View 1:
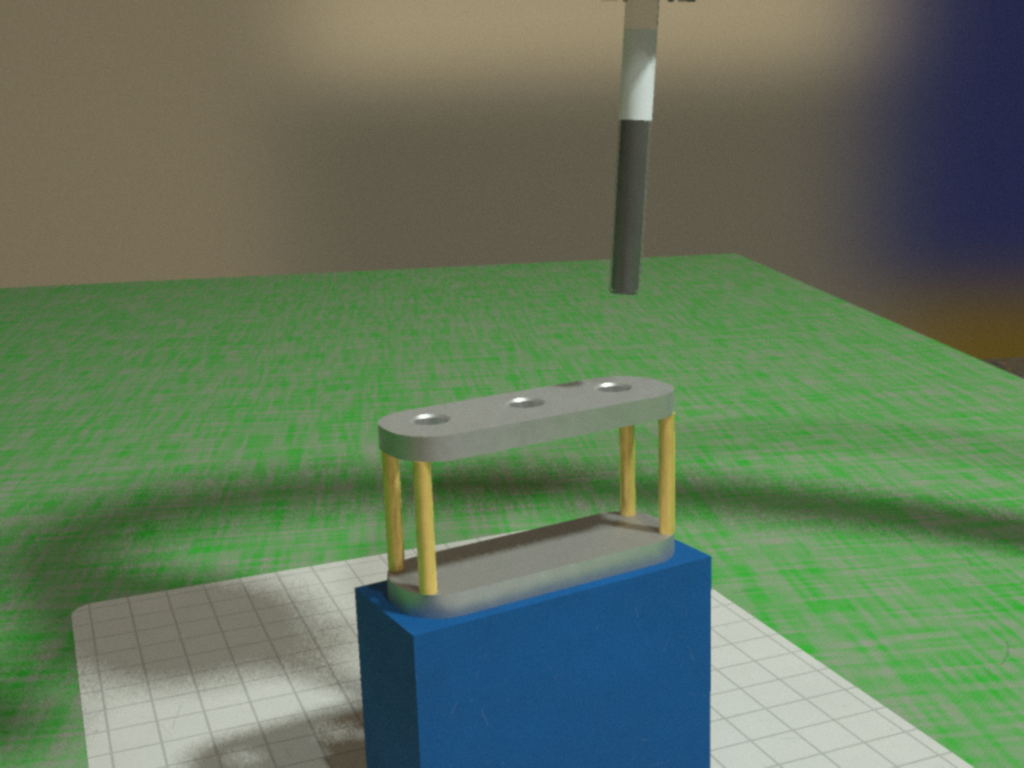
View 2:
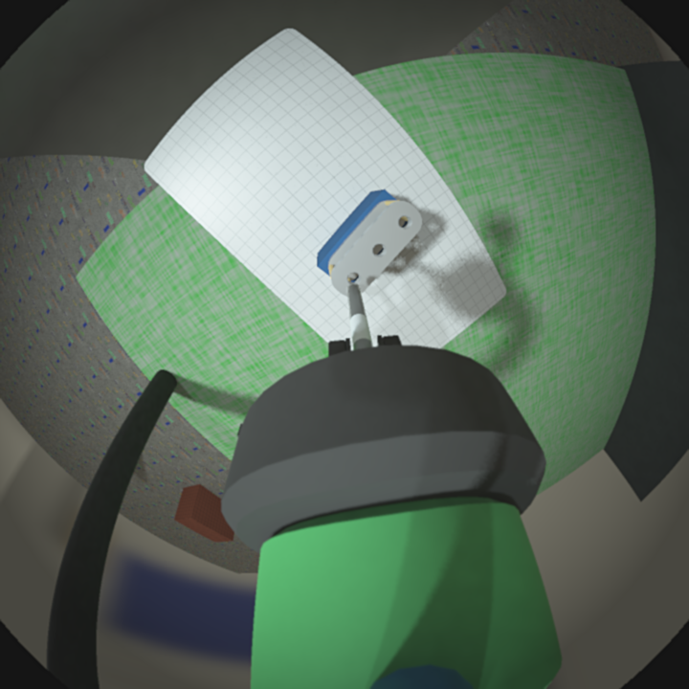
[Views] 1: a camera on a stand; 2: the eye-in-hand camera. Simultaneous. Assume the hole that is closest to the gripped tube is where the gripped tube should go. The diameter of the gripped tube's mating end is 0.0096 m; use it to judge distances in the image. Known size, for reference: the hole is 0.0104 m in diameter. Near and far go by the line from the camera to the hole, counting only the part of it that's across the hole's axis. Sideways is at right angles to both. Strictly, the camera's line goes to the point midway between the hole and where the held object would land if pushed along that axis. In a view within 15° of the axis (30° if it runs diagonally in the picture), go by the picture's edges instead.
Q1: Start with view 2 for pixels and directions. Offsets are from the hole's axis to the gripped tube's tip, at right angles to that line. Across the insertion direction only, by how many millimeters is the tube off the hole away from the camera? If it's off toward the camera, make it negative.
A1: -2.9 mm

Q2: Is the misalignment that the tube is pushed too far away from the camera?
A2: No

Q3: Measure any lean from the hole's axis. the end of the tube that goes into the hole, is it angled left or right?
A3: right

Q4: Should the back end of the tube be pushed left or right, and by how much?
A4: Right, 4°

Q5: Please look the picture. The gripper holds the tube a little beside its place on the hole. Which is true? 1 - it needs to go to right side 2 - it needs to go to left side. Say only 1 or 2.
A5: 1

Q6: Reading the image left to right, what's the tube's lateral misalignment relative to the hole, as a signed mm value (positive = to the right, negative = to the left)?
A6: -3.5 mm
